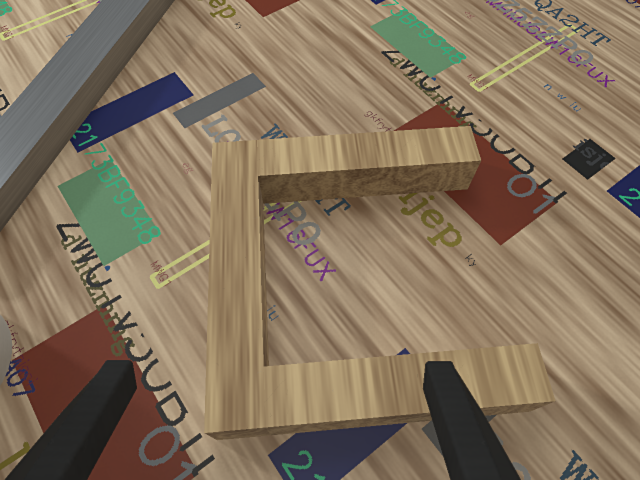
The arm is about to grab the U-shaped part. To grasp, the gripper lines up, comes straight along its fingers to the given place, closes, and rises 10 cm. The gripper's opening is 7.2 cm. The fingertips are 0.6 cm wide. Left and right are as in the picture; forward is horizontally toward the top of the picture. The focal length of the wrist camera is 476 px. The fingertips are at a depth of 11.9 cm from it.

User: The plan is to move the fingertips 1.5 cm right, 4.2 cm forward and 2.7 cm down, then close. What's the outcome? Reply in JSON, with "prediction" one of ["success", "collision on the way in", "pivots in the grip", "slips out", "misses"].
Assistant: {"prediction": "collision on the way in"}

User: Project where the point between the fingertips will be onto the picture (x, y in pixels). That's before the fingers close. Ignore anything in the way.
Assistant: (334, 269)

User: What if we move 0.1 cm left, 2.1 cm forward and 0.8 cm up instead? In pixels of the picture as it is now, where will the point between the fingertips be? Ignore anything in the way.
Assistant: (277, 283)

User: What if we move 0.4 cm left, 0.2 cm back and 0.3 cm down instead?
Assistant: (263, 385)
